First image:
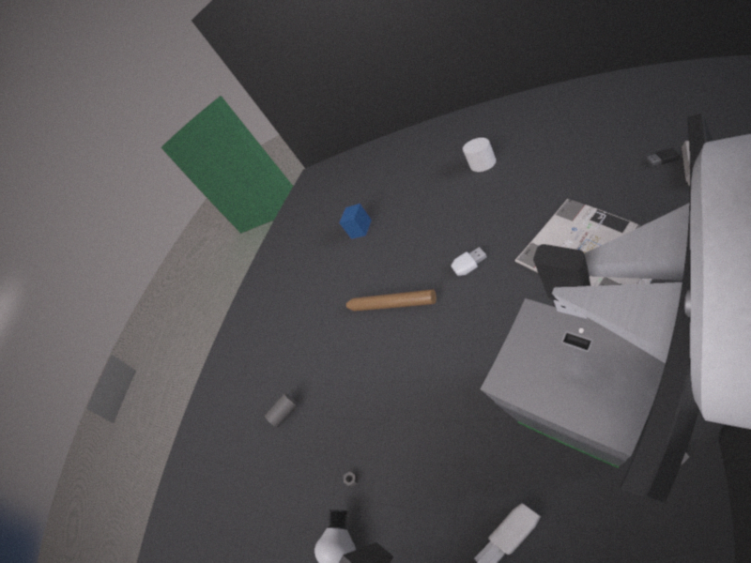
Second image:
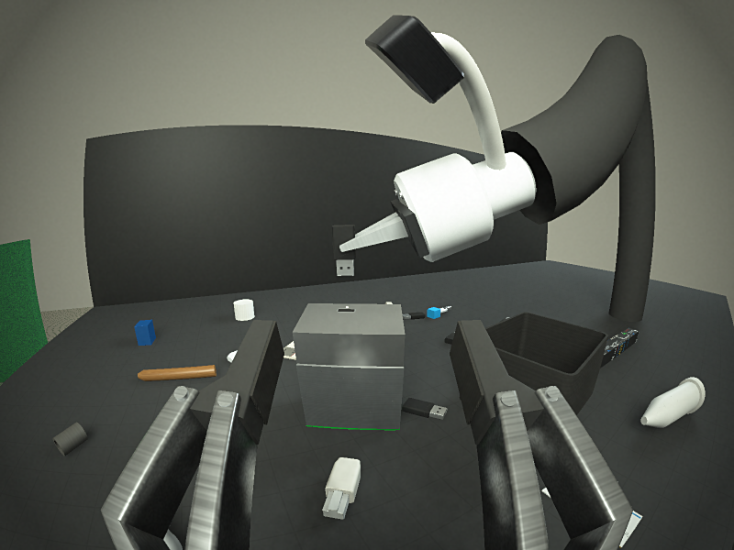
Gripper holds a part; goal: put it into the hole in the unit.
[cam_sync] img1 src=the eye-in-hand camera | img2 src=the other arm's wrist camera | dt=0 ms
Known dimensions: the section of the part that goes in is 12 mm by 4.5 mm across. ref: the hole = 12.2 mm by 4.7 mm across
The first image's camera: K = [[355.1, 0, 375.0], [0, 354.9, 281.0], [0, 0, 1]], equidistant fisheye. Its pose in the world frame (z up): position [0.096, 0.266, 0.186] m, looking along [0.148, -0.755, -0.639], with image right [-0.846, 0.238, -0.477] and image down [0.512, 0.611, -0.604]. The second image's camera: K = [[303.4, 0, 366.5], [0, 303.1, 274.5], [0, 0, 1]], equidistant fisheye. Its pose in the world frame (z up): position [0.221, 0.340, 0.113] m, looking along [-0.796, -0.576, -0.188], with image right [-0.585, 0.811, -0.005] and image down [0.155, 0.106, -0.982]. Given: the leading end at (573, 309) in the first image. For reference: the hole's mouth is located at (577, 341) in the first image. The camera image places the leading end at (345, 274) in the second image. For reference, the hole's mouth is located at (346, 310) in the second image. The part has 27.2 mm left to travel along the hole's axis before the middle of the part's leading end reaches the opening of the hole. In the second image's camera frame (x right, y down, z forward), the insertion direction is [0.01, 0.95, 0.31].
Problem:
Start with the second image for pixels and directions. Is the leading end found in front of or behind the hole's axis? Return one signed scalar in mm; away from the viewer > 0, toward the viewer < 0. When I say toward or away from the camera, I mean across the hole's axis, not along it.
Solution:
+2.0

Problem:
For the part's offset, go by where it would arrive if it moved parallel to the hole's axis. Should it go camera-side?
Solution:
Yes.

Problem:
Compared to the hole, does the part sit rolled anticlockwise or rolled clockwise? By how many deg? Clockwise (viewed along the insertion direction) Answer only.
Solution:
2° anticlockwise

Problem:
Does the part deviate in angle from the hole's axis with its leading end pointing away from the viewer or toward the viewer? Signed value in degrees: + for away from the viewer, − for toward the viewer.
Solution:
+1

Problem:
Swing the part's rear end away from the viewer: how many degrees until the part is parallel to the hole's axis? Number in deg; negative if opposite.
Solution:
+1

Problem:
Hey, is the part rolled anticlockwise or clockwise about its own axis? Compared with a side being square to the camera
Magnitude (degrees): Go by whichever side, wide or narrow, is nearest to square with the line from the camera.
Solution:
Can't tell exactly from this view: probably between 10° clockwise and 19° anticlockwise. I'd look again from closer, or from another side.

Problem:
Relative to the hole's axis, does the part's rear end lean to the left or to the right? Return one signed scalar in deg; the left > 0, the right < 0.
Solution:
+1

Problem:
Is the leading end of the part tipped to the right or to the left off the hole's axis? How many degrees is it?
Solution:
1° right
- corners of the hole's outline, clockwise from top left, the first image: (566, 332), (591, 340), (587, 350), (562, 342)
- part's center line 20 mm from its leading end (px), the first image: (566, 283)
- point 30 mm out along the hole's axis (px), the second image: (344, 271)
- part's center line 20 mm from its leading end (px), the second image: (344, 247)
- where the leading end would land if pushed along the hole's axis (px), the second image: (346, 309)
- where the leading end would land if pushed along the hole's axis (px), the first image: (579, 337)

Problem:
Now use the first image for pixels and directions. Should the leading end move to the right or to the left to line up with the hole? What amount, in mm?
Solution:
1.3 mm left

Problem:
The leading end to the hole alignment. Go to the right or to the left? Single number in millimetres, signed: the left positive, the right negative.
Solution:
+1.3
